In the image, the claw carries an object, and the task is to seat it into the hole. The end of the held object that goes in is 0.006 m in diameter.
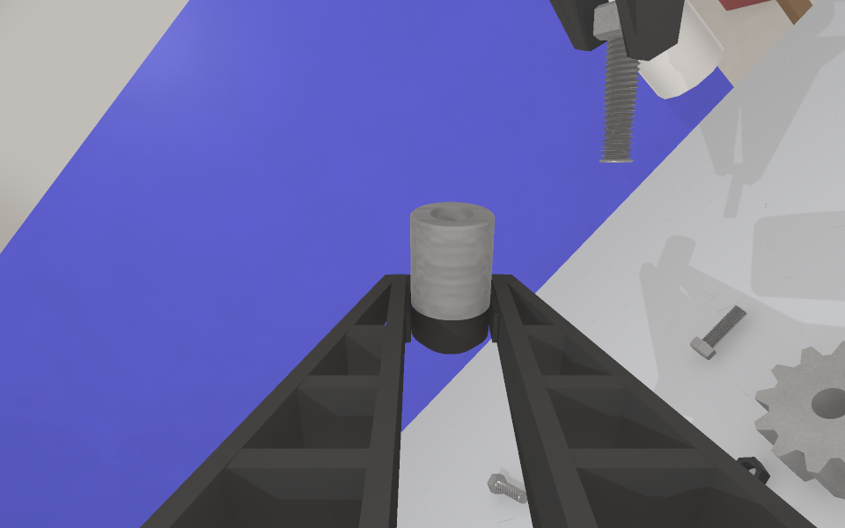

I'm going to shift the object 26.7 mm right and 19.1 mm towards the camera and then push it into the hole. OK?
Not yet. That move goes the wrong way. Swing the object's back end 3.2° right and 10.3° towards the camera, pivoting on its leading end. Shift the object 26.7 mm left and 19.1 mm towards the camera. Then slide it straight in.
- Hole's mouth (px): (452, 213)
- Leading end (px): (616, 162)
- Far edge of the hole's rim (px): (456, 206)
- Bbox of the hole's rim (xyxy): [430, 206, 474, 220]
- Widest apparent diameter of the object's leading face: 34 px
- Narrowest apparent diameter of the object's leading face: 1 px
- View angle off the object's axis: 88.1°
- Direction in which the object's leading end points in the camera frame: [0.02, 0.98, 0.22]
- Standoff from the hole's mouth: 5.7 mm
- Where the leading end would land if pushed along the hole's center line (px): (611, 192)
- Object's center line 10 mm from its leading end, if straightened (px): (624, 105)
